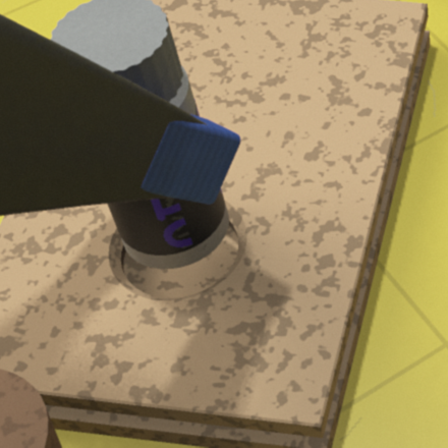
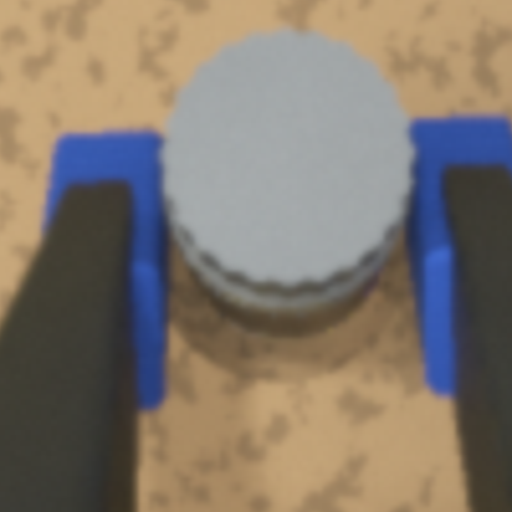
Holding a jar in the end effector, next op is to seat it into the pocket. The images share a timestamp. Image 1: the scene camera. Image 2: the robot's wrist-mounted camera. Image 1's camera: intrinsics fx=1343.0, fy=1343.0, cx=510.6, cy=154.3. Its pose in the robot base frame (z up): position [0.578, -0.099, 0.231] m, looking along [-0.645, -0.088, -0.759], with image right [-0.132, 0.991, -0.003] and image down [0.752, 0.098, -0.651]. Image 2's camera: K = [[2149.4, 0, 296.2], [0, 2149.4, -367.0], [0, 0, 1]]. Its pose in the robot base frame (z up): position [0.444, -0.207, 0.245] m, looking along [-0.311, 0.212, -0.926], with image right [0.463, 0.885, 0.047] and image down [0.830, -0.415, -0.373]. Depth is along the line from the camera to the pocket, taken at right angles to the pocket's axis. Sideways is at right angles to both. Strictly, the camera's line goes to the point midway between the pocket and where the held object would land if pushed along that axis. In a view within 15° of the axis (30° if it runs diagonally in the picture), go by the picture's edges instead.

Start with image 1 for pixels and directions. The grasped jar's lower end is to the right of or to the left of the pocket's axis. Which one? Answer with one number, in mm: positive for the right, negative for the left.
1
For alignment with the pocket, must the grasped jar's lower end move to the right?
no
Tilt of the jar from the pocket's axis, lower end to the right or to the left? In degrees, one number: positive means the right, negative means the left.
1
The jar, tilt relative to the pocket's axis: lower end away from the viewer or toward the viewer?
toward
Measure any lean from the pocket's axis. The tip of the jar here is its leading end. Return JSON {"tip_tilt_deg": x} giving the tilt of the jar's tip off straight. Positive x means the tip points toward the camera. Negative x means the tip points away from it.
{"tip_tilt_deg": 2}
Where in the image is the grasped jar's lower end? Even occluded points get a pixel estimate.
[178, 233]
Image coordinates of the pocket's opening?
[178, 244]
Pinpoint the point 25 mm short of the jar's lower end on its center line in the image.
[148, 148]
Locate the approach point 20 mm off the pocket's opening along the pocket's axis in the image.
[157, 180]
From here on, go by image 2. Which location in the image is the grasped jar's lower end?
[285, 234]
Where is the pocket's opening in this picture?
[280, 243]
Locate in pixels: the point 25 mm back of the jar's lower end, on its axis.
[286, 202]
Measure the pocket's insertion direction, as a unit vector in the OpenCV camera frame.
[-0.05, 0.37, 0.93]
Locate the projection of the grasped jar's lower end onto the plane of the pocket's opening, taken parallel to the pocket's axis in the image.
[284, 238]
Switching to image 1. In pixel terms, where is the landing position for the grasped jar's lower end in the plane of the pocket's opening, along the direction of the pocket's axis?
[181, 243]
